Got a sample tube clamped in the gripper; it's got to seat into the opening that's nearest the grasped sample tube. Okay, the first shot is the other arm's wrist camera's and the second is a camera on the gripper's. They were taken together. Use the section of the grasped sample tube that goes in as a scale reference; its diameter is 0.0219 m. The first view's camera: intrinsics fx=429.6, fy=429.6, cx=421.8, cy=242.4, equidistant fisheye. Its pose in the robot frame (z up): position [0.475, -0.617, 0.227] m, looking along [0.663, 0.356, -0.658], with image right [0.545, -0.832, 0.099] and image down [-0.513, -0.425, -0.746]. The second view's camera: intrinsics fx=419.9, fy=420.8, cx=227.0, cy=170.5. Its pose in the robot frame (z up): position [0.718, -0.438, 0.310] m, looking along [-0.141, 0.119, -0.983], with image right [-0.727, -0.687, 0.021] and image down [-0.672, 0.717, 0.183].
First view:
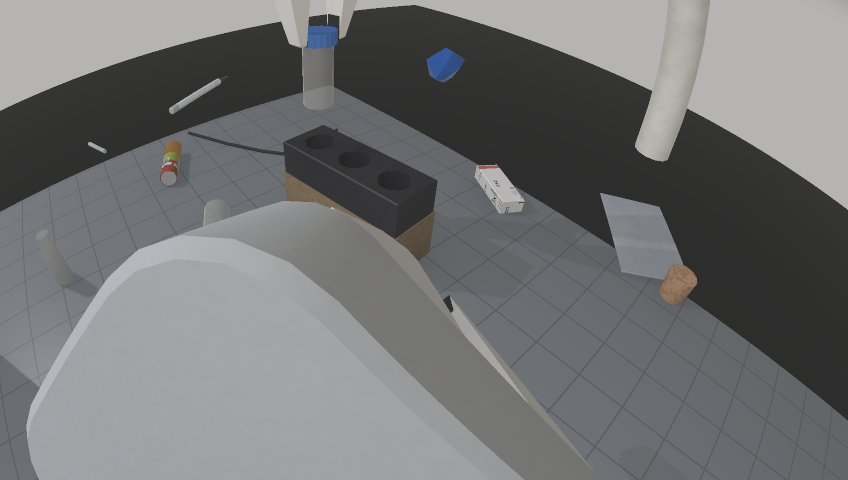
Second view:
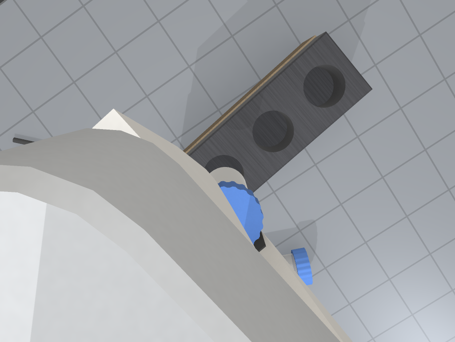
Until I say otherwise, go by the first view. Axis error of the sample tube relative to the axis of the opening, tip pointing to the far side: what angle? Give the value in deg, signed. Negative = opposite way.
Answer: 0
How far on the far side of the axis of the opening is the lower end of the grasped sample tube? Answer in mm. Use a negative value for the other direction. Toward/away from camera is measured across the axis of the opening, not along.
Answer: -0.3
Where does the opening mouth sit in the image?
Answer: (319, 141)
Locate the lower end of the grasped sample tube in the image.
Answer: (318, 104)
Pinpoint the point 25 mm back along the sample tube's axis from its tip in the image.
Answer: (318, 73)
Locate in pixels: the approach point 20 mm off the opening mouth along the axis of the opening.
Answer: (319, 118)
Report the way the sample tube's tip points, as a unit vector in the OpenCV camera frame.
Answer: [-0.10, 0.74, 0.66]
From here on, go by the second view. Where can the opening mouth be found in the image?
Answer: (223, 175)
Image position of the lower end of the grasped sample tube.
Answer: (225, 187)
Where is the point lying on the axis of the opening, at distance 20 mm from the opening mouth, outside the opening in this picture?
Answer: (224, 182)
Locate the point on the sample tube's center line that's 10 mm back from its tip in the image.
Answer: (225, 192)
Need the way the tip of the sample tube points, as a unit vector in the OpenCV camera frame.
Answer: [-0.02, -0.19, 0.98]
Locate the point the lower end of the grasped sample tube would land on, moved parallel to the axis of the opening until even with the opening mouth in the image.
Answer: (224, 175)
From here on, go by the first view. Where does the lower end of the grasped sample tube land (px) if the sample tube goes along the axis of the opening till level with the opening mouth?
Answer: (319, 141)
